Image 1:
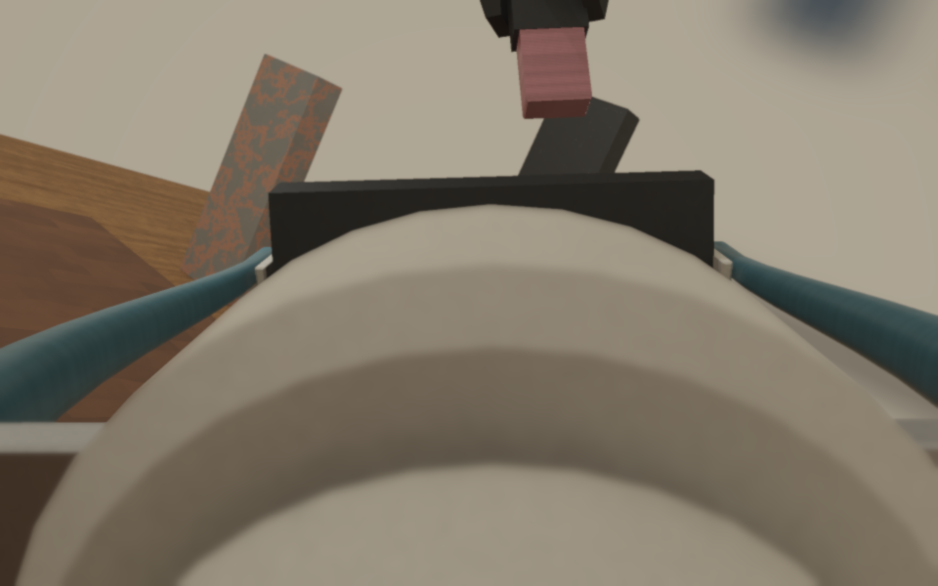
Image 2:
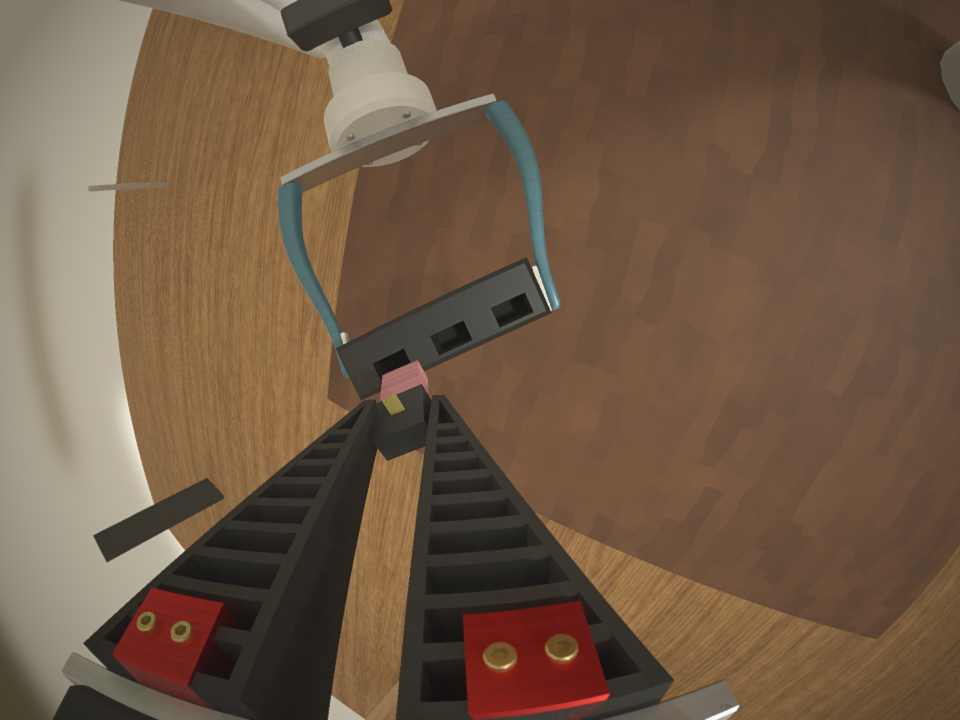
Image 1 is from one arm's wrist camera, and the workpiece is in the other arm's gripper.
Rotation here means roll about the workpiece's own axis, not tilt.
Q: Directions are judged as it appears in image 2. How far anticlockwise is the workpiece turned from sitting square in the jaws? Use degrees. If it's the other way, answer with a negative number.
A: 19
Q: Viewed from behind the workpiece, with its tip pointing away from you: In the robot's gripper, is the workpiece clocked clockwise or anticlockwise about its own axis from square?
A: anticlockwise
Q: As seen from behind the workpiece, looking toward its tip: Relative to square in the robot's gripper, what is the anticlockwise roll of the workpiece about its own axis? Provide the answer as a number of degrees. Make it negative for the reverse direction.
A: 19
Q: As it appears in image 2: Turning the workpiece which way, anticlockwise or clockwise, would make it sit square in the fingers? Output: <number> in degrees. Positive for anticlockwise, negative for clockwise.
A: -19
